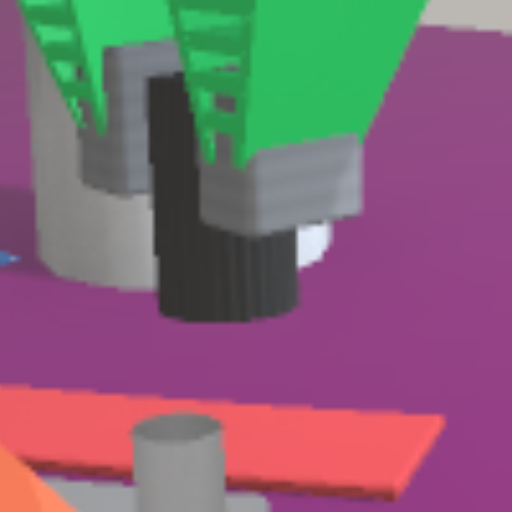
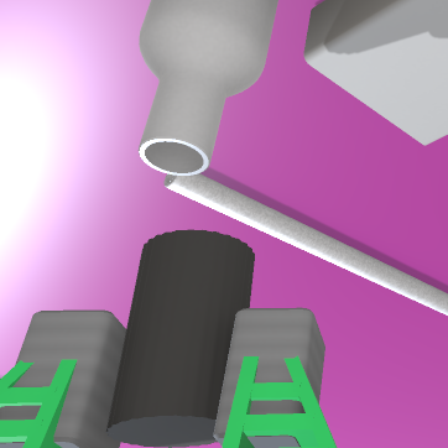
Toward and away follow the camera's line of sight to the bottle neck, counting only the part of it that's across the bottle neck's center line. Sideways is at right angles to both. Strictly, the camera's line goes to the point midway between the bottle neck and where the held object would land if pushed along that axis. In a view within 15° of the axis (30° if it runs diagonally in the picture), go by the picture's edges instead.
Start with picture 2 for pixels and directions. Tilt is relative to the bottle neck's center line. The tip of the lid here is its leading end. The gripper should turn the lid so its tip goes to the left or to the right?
So the tip goes to the right.
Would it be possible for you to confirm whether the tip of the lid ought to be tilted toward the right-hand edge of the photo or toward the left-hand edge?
It ought to be tilted toward the right-hand edge.
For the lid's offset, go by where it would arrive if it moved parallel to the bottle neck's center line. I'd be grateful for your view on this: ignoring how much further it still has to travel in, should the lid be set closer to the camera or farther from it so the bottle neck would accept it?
closer
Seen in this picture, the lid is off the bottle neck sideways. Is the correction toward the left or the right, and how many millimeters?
Toward the left, 7.0 mm
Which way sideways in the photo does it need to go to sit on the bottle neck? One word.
left
